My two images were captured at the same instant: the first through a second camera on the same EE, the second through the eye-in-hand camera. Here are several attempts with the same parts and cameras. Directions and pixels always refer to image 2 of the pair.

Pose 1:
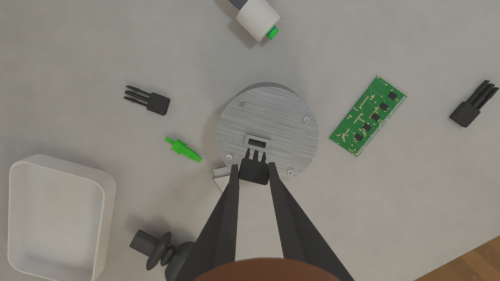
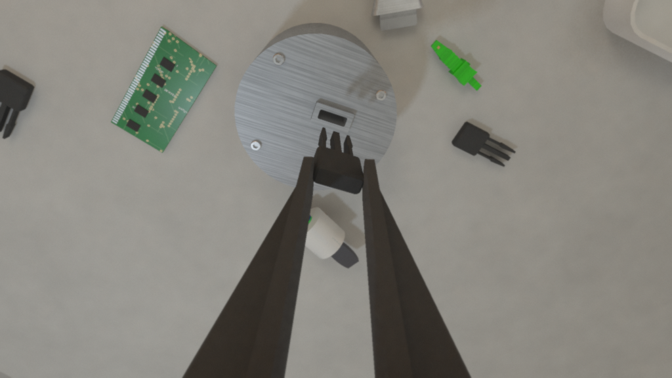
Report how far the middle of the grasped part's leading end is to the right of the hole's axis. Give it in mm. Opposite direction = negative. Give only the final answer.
0.2
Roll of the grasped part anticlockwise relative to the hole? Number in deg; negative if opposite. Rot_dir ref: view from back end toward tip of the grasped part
0
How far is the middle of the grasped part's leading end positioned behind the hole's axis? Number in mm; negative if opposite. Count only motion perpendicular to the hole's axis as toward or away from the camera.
0.0
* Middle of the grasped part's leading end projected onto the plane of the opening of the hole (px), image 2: [332, 118]

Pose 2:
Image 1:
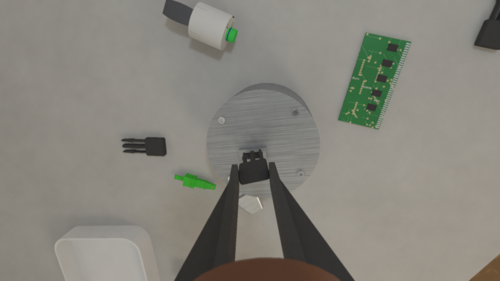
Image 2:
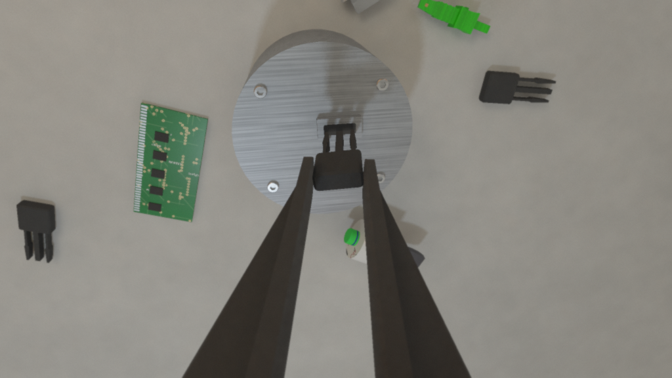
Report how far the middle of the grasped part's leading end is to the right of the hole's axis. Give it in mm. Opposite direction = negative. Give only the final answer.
-1.0
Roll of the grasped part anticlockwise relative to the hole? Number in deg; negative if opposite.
5
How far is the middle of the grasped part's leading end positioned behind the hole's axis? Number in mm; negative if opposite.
2.3
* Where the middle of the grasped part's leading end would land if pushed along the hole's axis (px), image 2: [339, 133]

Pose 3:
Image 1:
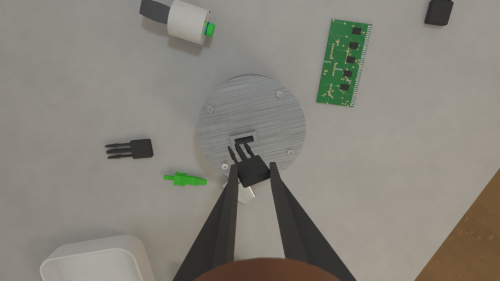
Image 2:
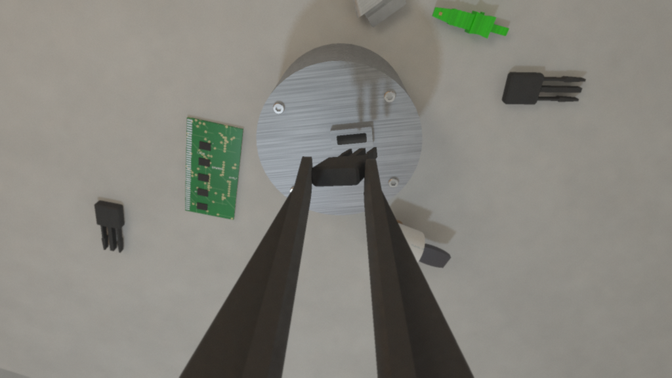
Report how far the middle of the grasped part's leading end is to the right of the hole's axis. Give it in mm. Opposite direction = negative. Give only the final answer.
5.7
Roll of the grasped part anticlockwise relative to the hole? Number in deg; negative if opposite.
3
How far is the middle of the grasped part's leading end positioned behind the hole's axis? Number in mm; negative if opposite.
0.9
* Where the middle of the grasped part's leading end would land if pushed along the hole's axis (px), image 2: [361, 139]

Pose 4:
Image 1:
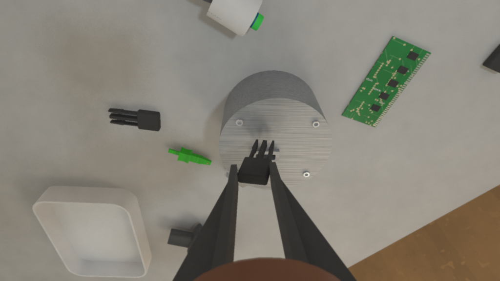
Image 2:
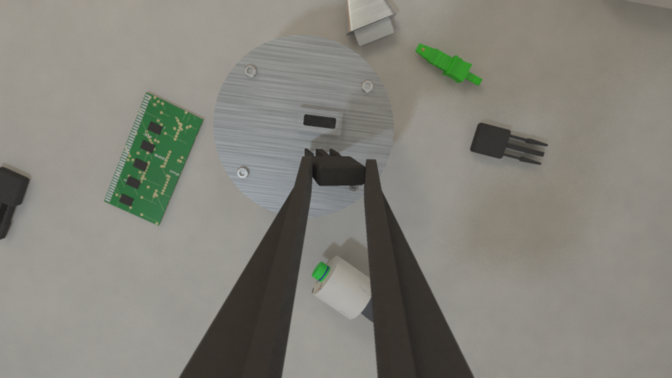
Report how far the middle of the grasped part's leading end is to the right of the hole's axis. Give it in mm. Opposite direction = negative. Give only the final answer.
-0.7
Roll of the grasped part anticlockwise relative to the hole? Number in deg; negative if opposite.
5
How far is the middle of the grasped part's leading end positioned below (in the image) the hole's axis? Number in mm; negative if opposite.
16.6
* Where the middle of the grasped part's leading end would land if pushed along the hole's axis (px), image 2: [318, 153]
